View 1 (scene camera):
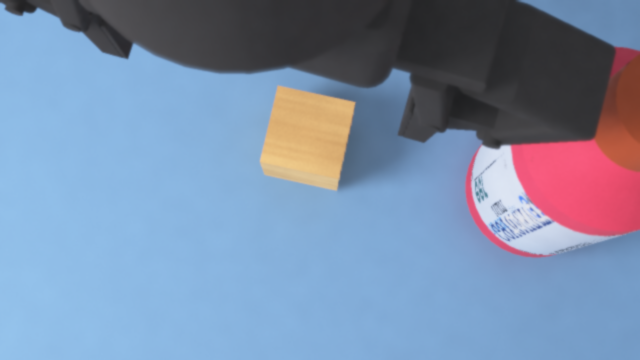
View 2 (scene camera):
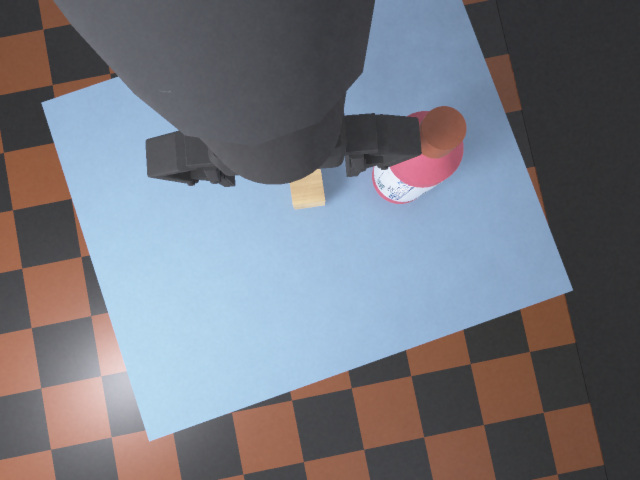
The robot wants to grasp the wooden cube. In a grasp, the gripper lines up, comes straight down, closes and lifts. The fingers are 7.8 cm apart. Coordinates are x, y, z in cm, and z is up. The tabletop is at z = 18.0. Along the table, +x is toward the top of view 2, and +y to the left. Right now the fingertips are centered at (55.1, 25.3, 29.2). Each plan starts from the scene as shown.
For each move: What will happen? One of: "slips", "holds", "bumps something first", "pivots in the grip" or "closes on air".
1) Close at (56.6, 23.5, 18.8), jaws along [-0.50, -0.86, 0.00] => slips
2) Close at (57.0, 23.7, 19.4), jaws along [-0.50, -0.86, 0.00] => slips
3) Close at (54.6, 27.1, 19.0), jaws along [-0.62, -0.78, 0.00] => slips
